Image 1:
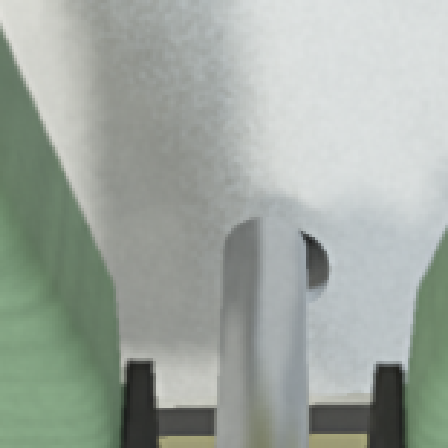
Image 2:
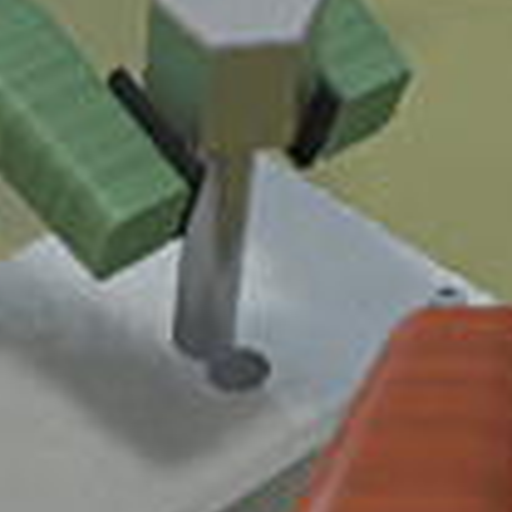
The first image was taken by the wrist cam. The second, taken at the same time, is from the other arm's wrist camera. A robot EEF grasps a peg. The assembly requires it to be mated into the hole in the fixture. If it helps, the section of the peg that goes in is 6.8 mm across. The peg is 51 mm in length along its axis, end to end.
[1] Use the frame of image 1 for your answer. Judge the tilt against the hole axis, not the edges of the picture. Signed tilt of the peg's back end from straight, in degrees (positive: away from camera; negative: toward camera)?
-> +12°
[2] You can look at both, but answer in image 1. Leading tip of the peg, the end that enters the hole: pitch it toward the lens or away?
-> Away
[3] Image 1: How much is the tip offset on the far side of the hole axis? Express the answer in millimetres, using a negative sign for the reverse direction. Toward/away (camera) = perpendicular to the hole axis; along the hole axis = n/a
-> -3.2
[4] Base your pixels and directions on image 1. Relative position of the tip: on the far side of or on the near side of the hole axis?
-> near side
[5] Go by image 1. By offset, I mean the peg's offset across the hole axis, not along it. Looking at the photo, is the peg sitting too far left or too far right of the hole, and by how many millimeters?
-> Too far left, 1.9 mm
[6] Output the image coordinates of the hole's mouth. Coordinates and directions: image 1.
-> (287, 270)
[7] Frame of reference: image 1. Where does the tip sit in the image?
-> (264, 250)
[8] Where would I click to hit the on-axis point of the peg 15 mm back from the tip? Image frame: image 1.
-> (263, 363)
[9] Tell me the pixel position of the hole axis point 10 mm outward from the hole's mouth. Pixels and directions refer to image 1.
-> (287, 319)
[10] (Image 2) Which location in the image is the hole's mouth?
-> (237, 369)
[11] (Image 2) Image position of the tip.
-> (202, 338)
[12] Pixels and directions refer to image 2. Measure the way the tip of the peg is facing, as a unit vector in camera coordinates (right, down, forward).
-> [-0.19, 0.64, 0.74]
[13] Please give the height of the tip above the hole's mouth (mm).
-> 3.5
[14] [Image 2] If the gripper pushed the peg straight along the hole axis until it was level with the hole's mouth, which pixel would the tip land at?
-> (205, 363)
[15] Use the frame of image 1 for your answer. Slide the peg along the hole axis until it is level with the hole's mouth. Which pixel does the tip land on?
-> (265, 233)
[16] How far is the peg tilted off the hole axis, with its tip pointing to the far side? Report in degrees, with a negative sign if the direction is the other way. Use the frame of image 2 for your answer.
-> 10
